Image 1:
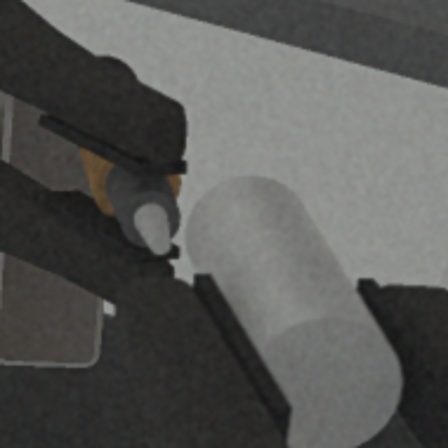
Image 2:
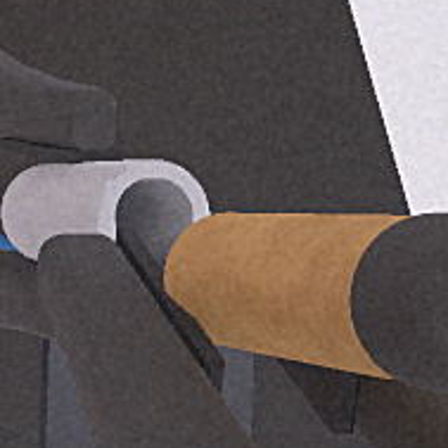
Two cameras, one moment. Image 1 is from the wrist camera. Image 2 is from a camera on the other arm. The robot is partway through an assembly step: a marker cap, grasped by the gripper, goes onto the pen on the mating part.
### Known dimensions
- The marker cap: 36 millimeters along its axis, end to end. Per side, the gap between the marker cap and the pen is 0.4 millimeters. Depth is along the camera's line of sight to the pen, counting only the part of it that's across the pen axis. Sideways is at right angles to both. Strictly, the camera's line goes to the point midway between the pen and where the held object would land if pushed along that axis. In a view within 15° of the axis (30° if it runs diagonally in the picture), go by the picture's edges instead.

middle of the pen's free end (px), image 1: [160, 244]
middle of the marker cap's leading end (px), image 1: [246, 233]
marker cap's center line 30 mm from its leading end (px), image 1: [309, 356]
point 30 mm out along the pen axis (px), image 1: [200, 346]
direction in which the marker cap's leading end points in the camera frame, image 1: [0.08, -0.33, 0.94]
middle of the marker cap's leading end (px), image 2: [154, 217]
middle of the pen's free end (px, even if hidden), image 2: [137, 269]
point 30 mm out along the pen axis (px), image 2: [47, 259]
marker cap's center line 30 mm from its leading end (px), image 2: [64, 213]
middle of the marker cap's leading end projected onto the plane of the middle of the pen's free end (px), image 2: [236, 219]
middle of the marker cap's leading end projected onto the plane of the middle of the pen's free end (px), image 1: [210, 165]

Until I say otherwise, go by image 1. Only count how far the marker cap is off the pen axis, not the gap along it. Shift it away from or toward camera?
Away

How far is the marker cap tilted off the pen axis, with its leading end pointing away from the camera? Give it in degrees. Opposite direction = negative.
-1

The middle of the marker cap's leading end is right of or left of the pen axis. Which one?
right

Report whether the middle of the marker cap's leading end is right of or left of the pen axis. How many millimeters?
right, 8 mm
